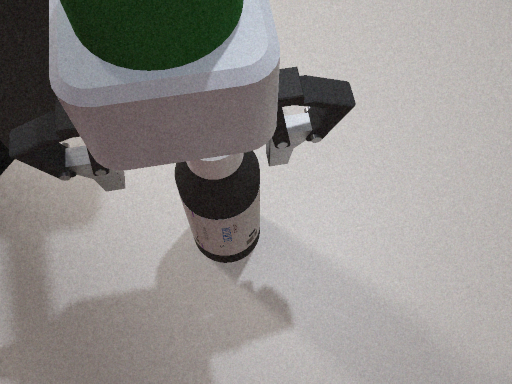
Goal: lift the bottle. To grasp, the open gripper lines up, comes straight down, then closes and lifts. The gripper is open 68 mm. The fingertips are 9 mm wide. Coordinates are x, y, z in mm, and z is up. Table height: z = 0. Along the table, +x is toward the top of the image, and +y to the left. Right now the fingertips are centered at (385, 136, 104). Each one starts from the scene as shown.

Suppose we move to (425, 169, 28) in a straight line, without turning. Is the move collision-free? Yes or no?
No

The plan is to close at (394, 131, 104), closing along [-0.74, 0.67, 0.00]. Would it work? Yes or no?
Yes

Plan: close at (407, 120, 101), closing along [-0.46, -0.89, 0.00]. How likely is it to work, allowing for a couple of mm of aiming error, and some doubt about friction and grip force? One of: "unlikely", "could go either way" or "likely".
unlikely

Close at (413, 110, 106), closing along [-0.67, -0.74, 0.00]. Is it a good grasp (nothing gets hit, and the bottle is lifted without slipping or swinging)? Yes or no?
No

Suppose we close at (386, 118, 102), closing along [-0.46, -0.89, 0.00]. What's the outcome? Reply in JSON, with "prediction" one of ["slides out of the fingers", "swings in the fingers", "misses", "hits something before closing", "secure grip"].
{"prediction": "secure grip"}

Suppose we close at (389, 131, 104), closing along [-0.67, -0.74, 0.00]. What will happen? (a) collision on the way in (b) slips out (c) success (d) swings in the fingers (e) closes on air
c

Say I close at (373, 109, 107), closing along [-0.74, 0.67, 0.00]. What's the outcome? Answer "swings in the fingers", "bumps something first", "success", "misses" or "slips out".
misses

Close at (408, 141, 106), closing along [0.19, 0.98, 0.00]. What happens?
A finger catches its edge, and pushes it aside.

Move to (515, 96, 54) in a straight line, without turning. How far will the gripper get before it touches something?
All the way

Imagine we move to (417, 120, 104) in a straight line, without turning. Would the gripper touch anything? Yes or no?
No
